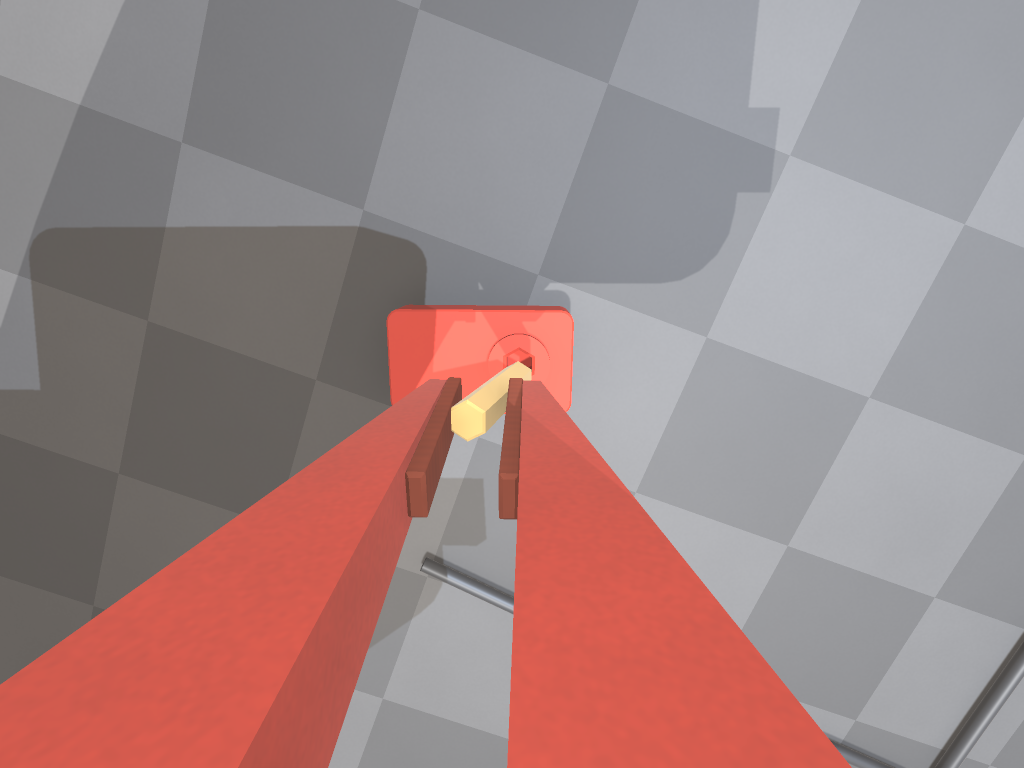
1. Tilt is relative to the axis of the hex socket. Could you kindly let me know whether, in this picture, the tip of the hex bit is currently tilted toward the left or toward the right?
The tip is tilted toward the right.
